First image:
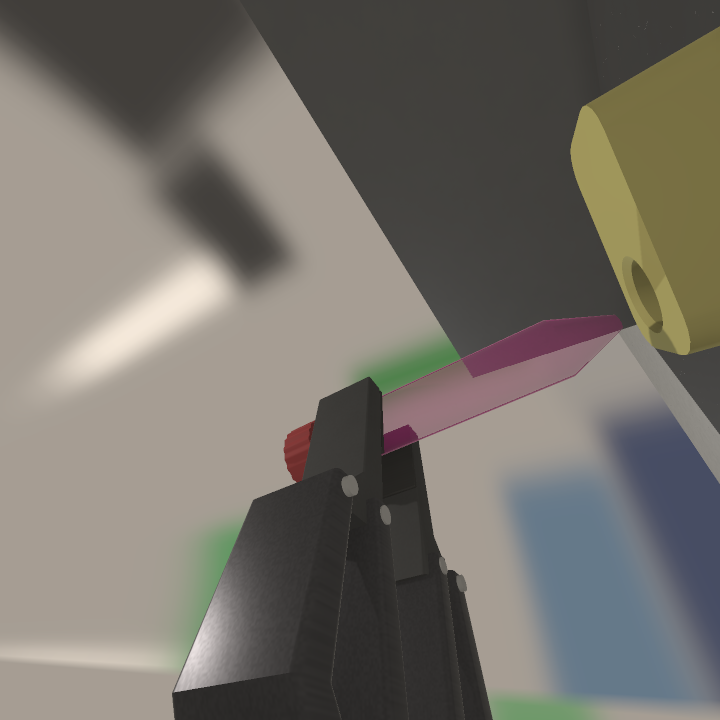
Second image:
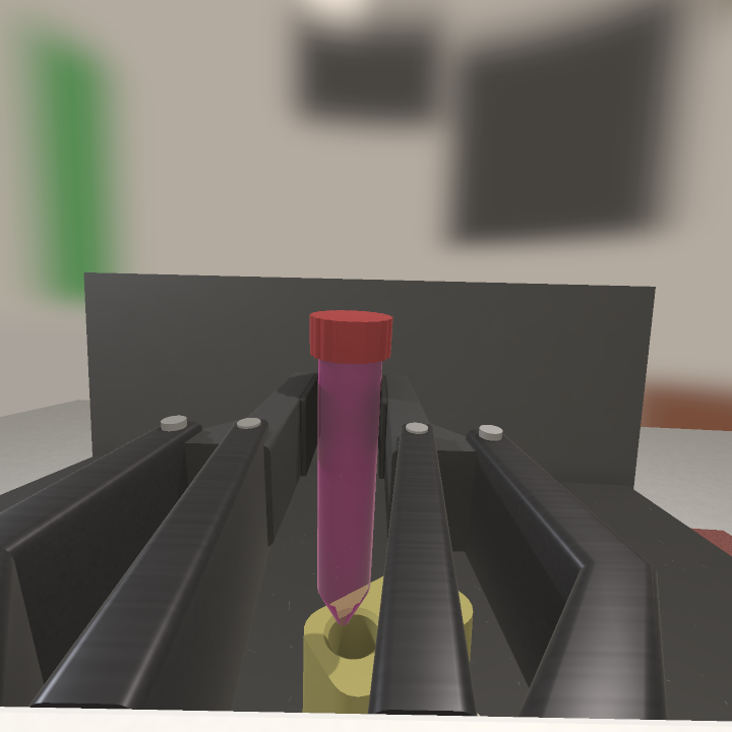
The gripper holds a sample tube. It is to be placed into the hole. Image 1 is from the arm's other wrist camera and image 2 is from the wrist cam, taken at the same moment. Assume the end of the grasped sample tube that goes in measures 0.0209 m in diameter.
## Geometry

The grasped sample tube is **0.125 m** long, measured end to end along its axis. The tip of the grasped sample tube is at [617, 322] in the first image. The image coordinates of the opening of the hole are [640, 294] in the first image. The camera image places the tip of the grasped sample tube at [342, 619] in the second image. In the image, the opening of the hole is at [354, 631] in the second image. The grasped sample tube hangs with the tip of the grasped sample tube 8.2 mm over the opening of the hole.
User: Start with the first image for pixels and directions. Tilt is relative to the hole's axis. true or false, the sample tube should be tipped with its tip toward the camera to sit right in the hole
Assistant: true
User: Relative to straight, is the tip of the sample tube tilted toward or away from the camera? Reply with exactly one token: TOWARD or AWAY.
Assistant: AWAY
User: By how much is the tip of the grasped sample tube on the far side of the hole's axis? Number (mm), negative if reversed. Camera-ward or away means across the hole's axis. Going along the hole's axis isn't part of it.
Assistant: 0.6
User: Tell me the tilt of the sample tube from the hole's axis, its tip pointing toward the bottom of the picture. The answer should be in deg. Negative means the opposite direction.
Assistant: -6
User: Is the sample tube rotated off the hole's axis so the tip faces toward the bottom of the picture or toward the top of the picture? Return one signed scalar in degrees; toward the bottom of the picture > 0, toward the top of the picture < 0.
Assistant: -6
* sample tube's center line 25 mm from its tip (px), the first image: [539, 356]
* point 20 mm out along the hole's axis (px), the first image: [570, 319]
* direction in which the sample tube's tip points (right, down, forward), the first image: [0.86, -0.44, -0.28]
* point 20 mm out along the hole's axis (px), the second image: [355, 586]
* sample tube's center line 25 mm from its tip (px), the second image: [344, 570]
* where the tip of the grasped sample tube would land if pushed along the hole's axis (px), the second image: [342, 637]
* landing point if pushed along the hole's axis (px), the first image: [647, 311]
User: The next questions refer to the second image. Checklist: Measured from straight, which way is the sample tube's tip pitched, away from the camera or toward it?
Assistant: The tip is pitched 10° away from the camera.
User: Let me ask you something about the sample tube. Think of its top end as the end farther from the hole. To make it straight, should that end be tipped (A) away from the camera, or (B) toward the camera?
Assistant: A
